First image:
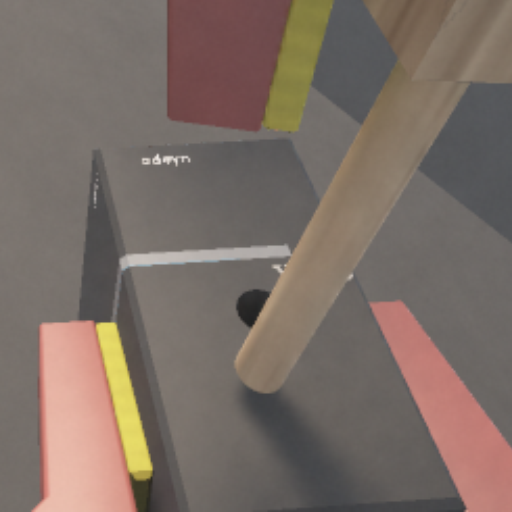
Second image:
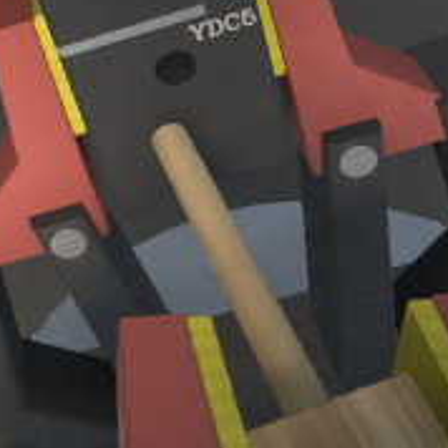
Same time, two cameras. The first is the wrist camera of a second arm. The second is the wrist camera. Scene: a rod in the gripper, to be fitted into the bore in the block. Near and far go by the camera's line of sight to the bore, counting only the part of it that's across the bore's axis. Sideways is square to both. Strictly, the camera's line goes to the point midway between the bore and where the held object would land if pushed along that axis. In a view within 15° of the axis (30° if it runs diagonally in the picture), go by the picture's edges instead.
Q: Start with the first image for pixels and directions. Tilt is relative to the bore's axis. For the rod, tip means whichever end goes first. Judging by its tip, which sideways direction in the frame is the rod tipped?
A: Left

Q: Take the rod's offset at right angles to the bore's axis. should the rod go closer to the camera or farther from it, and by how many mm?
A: farther from the camera, 7.8 mm

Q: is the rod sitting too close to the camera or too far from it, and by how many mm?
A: too close to the camera, 7.8 mm
